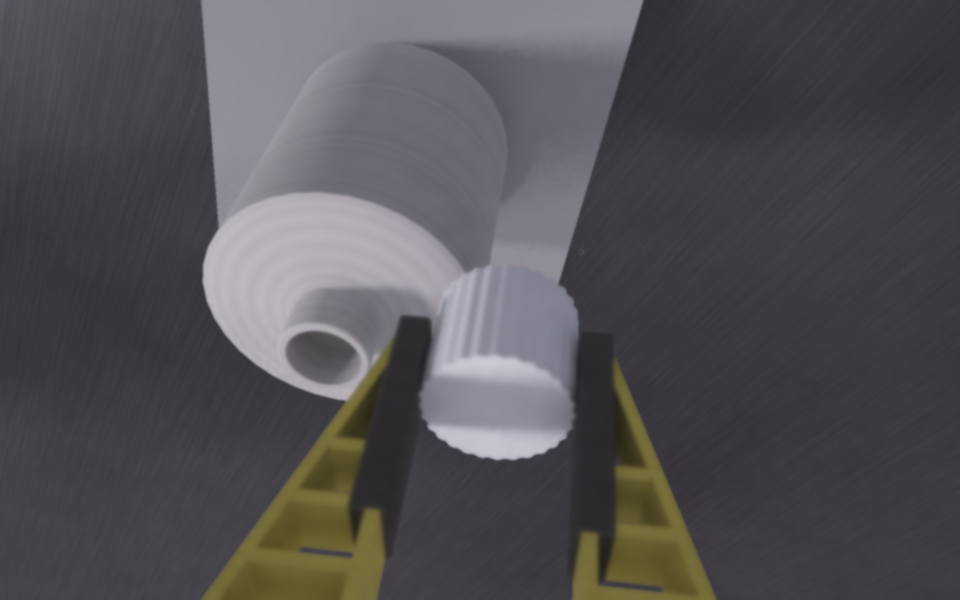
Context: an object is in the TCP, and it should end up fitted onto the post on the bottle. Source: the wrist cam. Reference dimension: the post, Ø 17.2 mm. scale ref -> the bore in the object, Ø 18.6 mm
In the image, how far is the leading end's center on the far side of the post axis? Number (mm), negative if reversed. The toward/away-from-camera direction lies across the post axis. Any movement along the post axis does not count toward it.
-21
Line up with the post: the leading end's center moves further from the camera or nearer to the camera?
Further
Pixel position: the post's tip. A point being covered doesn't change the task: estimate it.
(323, 358)
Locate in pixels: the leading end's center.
(508, 318)
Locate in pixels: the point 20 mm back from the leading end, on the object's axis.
(496, 409)
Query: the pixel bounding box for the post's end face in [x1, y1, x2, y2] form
[277, 324, 369, 390]
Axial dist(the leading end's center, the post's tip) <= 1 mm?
Yes
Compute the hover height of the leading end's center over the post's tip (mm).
0 mm
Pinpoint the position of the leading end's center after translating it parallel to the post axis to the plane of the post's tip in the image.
(508, 317)
